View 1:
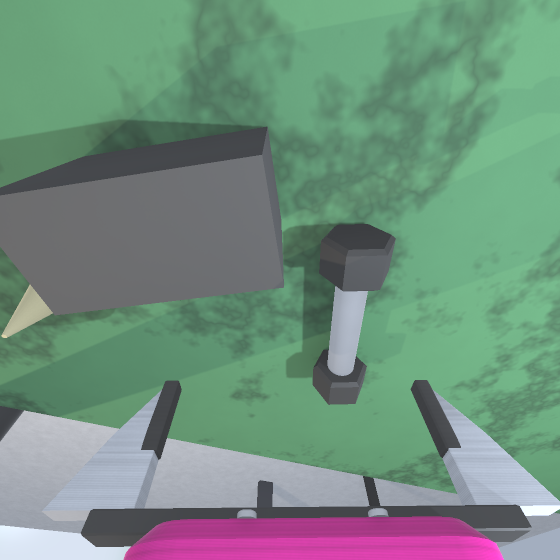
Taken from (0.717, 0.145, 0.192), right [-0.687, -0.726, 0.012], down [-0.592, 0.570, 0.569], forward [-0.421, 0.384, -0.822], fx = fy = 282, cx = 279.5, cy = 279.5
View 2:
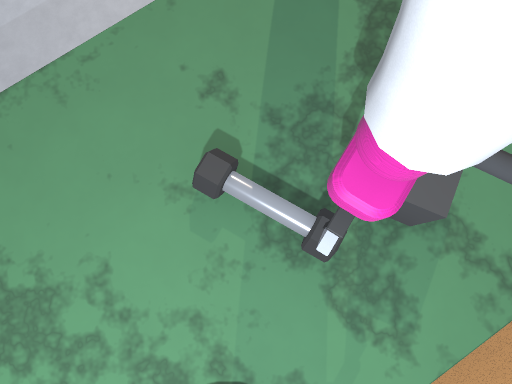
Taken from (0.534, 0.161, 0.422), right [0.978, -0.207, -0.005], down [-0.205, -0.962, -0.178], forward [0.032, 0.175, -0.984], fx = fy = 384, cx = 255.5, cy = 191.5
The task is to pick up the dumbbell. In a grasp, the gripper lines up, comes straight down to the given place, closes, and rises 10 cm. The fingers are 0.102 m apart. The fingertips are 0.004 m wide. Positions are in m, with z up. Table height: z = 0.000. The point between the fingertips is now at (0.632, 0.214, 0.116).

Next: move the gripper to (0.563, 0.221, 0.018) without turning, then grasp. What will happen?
It's held firmly, and lifts cleanly.
